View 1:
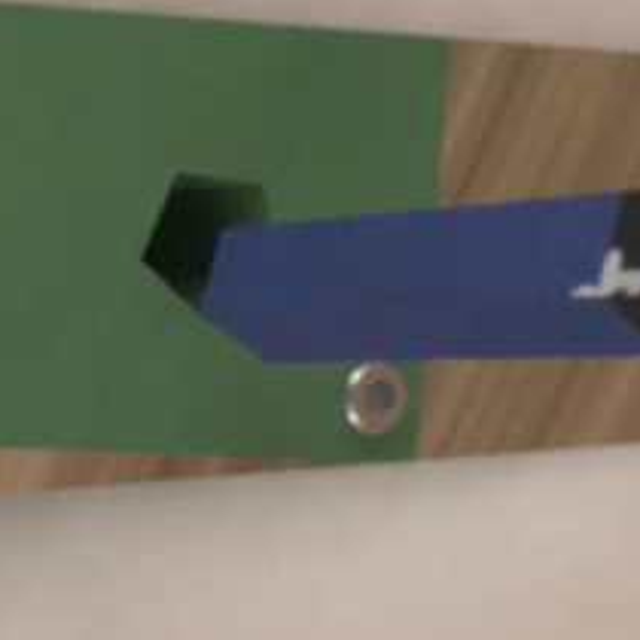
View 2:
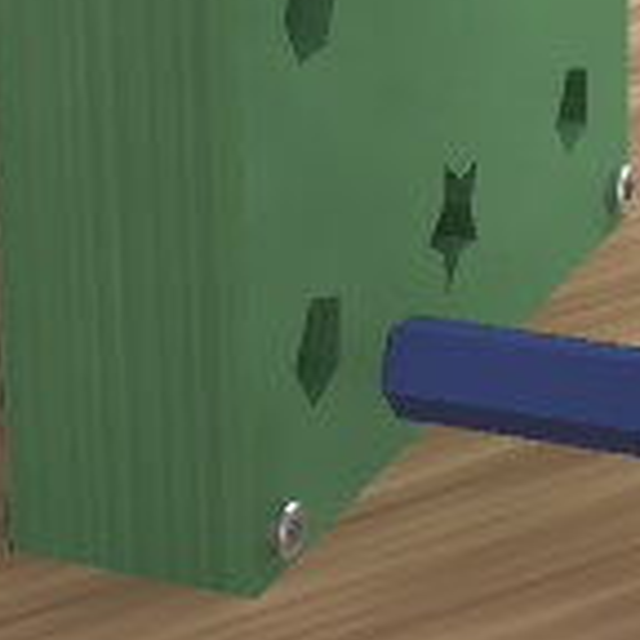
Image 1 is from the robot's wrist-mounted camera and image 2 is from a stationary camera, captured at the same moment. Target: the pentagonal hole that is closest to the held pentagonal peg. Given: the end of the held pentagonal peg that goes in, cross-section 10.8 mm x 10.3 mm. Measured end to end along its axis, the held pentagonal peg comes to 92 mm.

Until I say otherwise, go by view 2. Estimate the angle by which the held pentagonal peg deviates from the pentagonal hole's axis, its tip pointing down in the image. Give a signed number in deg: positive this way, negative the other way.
0

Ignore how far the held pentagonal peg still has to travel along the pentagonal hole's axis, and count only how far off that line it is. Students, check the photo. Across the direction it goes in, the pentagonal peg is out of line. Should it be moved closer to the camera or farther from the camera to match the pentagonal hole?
Farther

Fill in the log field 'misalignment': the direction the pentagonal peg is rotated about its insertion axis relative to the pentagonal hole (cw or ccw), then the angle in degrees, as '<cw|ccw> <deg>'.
ccw 6

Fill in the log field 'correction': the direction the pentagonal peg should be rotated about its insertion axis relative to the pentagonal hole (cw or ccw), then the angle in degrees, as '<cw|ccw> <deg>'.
cw 6

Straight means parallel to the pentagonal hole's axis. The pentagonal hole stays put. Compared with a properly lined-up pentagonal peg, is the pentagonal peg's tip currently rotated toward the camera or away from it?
The tip is rotated 2° toward the camera.

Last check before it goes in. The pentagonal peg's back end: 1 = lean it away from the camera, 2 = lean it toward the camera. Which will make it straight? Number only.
2
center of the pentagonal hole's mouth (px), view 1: [214, 242]
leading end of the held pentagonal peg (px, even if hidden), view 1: [260, 288]
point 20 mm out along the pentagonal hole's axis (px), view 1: [355, 238]
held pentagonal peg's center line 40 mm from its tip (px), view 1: [600, 269]
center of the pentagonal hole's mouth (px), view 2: [319, 347]
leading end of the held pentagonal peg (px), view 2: [396, 363]
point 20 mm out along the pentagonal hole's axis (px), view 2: [503, 377]
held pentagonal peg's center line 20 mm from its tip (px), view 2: [589, 392]
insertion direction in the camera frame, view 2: [-0.85, -0.12, 0.51]
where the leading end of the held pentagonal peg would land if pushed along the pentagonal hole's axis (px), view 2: [304, 348]
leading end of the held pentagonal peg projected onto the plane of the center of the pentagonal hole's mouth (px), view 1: [192, 289]

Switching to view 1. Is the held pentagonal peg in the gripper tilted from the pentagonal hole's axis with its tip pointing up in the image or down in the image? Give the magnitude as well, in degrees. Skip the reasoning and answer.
down, 2°

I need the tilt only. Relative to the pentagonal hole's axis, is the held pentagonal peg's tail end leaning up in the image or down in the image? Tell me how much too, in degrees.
up, 2°

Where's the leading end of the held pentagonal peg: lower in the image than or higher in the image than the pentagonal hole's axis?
lower
